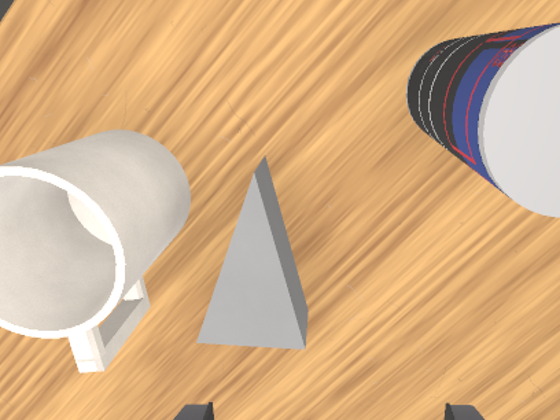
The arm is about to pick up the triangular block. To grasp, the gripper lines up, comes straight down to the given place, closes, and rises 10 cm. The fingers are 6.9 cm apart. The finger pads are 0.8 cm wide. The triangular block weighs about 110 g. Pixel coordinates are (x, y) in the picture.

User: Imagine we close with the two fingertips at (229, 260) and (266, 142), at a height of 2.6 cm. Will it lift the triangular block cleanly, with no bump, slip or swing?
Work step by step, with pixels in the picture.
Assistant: Way in: a finger hits the triangular block at (229, 276).
Answer: No.
